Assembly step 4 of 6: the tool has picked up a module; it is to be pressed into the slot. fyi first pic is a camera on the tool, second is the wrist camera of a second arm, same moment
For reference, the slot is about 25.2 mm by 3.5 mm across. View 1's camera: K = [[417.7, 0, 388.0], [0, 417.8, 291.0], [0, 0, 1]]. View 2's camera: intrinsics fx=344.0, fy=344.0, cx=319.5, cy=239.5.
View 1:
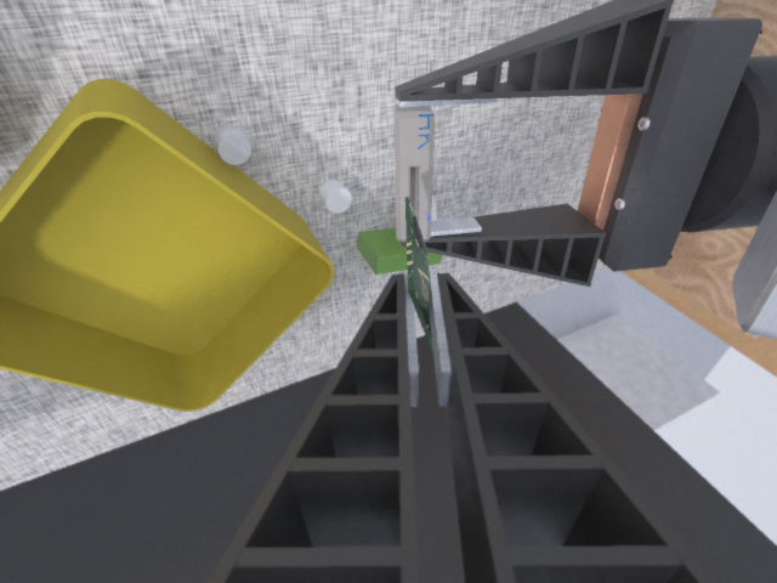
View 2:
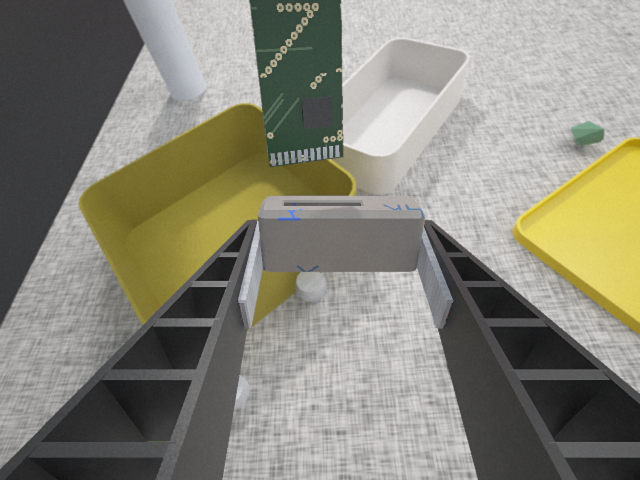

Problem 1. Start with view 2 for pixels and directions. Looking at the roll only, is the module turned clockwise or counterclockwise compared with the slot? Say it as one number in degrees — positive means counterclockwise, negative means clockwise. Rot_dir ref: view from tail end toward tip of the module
+17.6
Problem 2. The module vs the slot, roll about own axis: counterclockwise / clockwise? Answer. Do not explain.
counterclockwise
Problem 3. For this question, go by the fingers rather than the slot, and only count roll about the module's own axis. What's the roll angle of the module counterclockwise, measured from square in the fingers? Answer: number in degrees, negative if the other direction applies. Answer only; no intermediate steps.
+17.7
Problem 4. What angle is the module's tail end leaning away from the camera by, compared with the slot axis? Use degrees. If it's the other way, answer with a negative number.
+0.7
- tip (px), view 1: [416, 223]
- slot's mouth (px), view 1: [414, 198]
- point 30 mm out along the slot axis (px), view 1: [418, 230]
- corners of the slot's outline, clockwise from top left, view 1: [410, 167], [419, 167], [418, 226], [410, 226]
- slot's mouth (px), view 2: [322, 203]
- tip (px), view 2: [307, 161]
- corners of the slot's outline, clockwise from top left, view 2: [284, 200], [360, 200], [361, 205], [283, 205]
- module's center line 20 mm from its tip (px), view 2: [302, 90]
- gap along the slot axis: 13.8 mm
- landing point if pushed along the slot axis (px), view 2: [307, 203]
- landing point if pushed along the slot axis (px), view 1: [414, 209]
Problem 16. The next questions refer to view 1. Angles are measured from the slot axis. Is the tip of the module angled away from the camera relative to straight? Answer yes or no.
no
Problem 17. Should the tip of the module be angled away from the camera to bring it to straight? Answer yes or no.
yes
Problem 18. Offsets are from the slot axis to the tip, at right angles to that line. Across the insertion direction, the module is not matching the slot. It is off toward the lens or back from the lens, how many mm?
Back from the lens, 4.7 mm.
